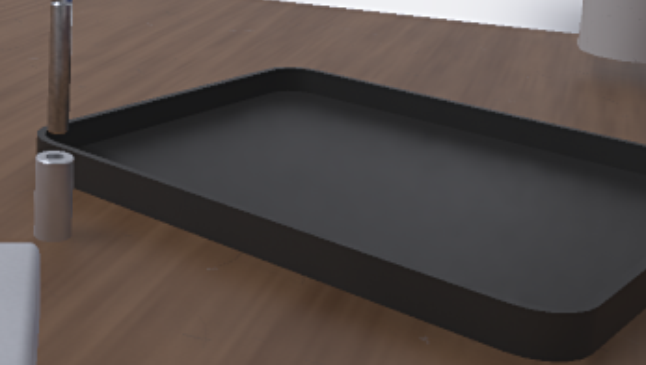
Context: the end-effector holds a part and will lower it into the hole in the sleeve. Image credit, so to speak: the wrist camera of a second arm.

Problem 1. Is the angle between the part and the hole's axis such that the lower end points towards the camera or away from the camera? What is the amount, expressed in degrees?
0 degrees
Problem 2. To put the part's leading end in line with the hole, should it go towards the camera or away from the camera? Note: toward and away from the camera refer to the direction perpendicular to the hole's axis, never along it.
away
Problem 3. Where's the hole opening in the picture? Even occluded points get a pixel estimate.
(54, 156)
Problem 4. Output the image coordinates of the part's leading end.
(57, 131)
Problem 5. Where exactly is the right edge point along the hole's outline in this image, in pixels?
(64, 156)
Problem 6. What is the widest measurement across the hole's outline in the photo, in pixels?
19
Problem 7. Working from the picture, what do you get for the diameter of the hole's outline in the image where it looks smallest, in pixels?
6
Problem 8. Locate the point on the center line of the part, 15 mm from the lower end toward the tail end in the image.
(59, 62)
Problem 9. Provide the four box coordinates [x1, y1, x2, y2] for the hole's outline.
[45, 153, 64, 159]
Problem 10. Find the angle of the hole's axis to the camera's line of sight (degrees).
71
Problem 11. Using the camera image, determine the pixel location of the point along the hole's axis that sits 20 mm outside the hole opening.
(57, 81)
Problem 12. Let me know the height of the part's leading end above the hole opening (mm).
21.8
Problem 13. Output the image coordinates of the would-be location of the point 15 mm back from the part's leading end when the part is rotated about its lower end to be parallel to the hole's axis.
(59, 62)
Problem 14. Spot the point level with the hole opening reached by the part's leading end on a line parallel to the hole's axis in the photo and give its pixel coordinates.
(54, 228)
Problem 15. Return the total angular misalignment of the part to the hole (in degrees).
0
